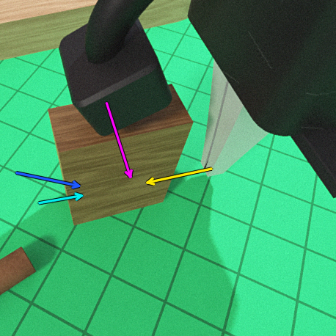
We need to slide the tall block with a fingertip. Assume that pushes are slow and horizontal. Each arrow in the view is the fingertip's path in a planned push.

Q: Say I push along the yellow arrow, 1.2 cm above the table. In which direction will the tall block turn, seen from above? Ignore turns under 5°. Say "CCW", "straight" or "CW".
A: straight
